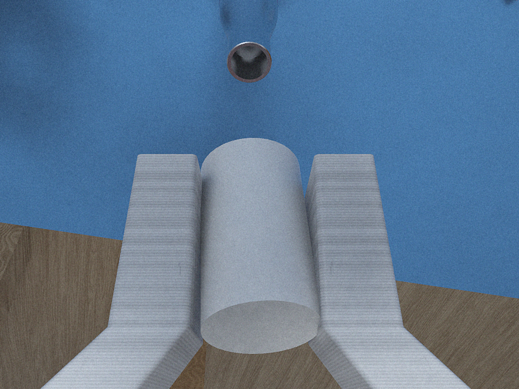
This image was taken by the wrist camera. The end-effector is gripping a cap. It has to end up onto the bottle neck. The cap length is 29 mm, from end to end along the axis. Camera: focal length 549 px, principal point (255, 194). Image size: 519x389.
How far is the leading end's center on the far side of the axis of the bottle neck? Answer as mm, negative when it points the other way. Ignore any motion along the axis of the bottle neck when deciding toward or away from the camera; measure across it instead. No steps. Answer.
-1.0

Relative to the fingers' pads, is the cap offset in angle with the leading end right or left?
left

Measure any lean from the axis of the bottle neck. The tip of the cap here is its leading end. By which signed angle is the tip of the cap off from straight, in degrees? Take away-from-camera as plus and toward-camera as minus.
-10°

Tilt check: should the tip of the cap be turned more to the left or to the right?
right

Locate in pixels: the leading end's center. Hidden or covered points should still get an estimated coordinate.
(250, 171)

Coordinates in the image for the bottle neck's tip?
(249, 63)

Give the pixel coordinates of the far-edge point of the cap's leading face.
(250, 201)

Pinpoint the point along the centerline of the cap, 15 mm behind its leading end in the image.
(255, 245)

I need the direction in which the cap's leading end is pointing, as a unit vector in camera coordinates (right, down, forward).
[-0.06, -0.78, 0.62]

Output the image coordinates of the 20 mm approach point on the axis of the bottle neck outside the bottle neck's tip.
(249, 110)

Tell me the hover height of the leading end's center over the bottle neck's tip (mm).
40.6

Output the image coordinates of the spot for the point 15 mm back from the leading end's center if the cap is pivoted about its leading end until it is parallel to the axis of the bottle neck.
(250, 233)

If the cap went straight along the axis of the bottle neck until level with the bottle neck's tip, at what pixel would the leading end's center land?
(248, 58)
